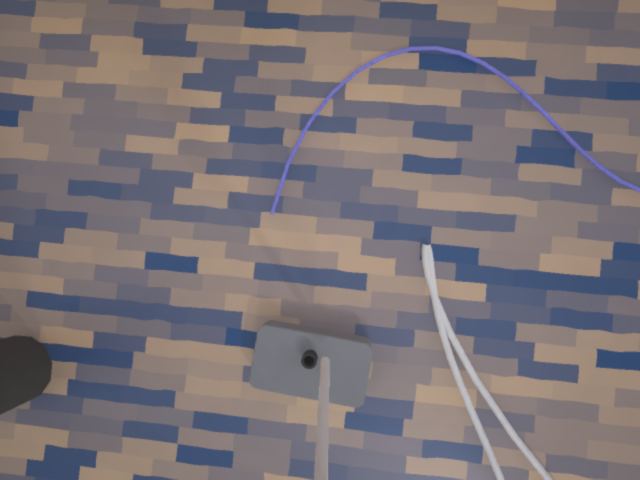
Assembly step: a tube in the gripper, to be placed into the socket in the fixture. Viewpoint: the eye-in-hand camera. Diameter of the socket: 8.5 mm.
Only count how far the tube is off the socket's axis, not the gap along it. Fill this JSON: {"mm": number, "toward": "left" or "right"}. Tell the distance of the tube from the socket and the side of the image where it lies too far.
{"mm": 12, "toward": "right"}

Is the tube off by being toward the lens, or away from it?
Toward the lens, 6 mm.

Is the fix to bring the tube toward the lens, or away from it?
Away from the lens, 6 mm.

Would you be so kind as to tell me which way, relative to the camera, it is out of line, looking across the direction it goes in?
Toward the camera

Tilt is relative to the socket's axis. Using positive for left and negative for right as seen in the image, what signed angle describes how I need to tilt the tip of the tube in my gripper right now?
-6°

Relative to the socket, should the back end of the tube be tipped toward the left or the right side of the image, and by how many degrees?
Toward the left side, 6 degrees

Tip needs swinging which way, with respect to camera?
Away from the camera.

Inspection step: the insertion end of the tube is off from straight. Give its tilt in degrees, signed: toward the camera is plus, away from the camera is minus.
16°
